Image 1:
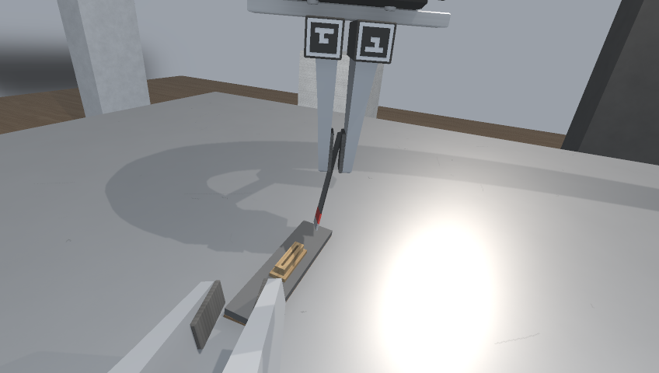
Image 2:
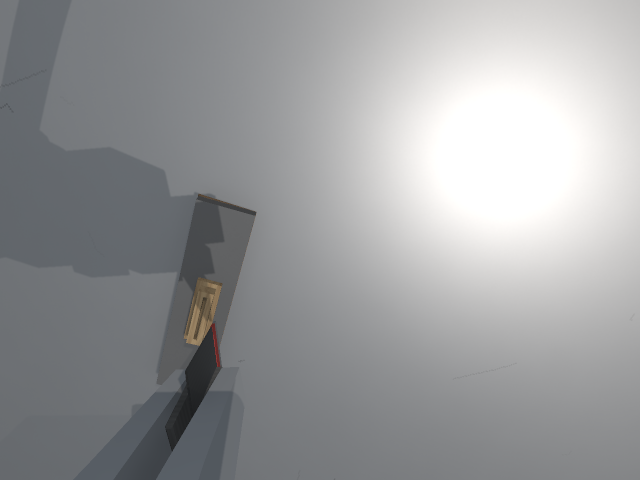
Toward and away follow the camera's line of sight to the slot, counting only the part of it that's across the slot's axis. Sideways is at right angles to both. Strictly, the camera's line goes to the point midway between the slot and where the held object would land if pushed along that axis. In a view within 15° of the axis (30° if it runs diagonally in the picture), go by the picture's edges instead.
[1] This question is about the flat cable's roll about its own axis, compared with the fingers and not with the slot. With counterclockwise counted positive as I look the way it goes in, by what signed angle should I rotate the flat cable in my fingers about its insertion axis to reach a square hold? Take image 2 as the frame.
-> -3°
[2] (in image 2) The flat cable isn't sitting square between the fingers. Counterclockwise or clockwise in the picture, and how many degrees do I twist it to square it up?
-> Clockwise, 3°
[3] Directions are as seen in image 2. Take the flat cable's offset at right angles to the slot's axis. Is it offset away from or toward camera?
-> Toward
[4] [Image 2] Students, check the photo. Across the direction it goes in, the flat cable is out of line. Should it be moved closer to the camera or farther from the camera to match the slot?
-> Farther
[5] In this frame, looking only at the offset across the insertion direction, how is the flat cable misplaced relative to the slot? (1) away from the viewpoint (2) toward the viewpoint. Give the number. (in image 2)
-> 2
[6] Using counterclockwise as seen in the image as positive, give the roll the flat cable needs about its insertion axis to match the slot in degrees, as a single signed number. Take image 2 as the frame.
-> -23
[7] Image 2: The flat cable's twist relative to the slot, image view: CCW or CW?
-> CCW
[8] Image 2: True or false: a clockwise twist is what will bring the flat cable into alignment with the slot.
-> True
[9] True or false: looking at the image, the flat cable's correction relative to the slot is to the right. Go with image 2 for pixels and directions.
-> False
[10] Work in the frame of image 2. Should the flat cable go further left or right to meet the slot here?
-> left
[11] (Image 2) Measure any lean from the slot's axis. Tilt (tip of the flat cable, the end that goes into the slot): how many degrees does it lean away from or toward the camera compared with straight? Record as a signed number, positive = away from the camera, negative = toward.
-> 22°
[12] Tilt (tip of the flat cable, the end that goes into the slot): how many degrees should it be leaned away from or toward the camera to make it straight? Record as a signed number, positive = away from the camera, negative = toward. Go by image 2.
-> -22°
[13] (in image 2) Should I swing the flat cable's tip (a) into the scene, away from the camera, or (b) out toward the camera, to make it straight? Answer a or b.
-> b
